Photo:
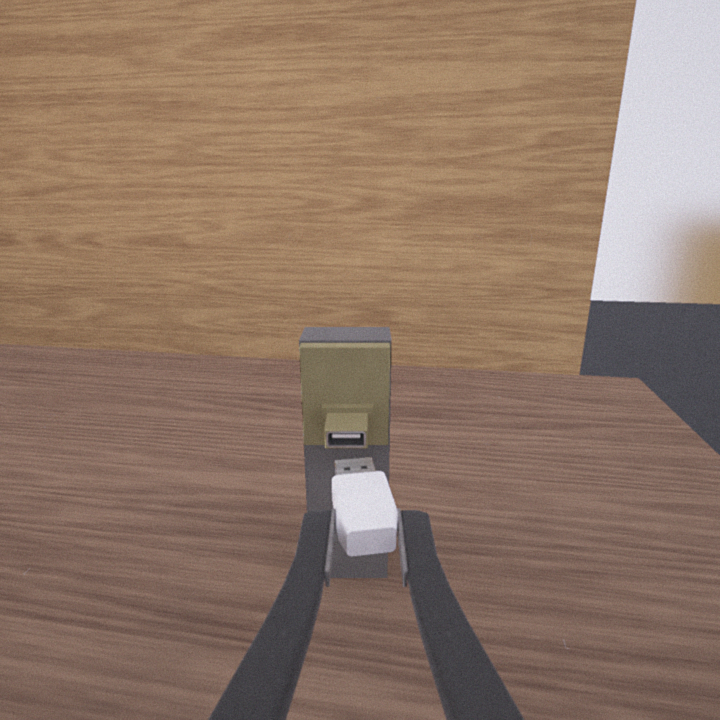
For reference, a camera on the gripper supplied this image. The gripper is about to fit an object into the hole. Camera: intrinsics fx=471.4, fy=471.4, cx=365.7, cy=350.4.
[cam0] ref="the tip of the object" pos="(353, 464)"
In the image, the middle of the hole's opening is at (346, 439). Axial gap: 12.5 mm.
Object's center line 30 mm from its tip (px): (368, 526)
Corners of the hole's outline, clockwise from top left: (327, 433), (364, 433), (364, 445), (328, 445)
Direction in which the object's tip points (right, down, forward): [-0.16, -0.32, 0.93]
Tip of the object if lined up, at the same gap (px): (344, 458)
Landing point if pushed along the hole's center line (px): (354, 444)
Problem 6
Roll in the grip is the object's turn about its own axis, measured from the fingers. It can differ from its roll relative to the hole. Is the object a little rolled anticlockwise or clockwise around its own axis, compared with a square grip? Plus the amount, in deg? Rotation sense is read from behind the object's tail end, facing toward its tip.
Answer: 0°
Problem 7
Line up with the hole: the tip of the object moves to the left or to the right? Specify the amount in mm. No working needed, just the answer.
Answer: Left, 2.9 mm
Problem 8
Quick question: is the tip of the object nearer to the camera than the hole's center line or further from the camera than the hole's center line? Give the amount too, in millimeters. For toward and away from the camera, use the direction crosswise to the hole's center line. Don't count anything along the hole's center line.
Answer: Further, 1.9 mm
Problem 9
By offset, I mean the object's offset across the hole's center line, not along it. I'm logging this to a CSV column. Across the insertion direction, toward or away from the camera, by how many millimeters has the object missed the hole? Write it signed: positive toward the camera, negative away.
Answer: -1.9
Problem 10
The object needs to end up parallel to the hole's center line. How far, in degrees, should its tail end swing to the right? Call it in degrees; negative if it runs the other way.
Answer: -9
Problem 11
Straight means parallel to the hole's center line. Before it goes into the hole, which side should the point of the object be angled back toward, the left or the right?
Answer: It should be angled back toward the right.
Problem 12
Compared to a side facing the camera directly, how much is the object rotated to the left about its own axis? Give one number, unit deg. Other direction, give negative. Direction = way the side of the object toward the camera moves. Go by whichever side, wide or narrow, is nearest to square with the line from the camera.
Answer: -11
